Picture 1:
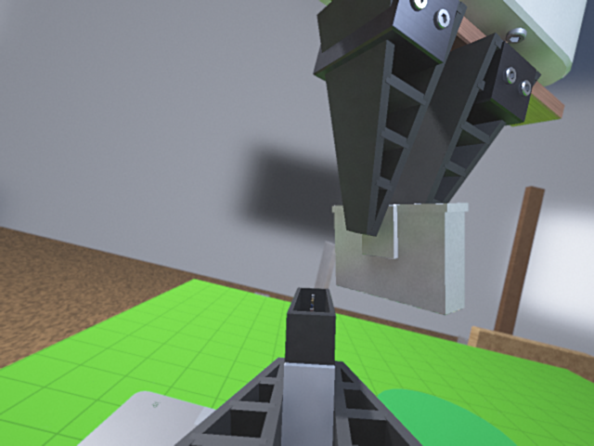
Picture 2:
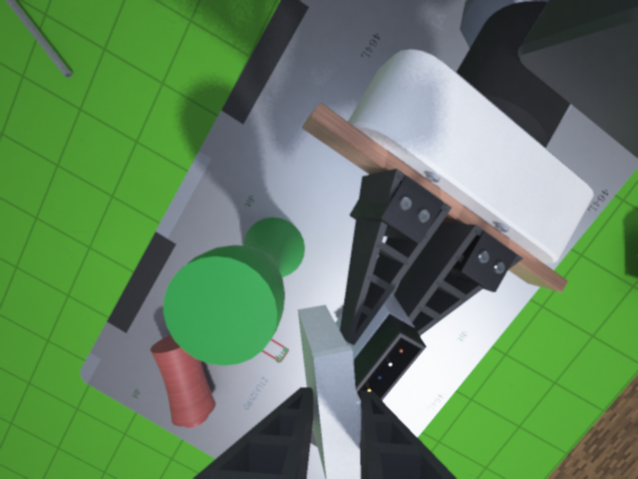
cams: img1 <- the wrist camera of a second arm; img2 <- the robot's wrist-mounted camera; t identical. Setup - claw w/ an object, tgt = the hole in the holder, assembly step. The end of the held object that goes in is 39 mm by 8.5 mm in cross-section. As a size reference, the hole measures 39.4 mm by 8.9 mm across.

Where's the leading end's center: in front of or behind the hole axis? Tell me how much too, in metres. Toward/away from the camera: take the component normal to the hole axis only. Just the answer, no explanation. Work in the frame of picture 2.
0.0164 m in front
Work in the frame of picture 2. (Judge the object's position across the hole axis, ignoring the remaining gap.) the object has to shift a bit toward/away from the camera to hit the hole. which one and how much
away, 16.4 mm
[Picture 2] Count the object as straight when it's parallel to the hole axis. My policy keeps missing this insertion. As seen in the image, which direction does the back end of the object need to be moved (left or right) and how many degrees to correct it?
Left, 6.8 degrees
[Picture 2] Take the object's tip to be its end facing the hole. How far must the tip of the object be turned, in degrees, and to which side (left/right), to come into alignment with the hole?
6.8 degrees, right
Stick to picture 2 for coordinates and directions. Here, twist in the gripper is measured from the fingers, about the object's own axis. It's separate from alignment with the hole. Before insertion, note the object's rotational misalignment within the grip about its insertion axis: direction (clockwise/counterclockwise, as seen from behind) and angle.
Counterclockwise, 5.8°
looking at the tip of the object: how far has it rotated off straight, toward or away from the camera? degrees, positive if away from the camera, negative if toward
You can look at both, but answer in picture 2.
+2.0°
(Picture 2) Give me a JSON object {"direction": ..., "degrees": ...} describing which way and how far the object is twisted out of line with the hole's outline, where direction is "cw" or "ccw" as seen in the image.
{"direction": "ccw", "degrees": 38.2}
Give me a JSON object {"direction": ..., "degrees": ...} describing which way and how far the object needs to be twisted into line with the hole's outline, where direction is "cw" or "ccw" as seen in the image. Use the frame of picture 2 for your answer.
{"direction": "cw", "degrees": 38.2}
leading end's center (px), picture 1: [391, 295]
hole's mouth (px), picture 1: [312, 297]
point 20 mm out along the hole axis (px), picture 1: [314, 229]
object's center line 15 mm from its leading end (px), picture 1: [390, 244]
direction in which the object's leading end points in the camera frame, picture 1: [0.03, 1.00, 0.05]
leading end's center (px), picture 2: [317, 363]
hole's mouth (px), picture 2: [375, 387]
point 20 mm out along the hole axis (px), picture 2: [393, 438]
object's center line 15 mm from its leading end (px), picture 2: [328, 395]
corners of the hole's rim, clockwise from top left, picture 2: [400, 337], [422, 348], [352, 433], [331, 424]
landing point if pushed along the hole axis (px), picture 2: [316, 360]
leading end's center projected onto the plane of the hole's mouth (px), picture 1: [391, 301]
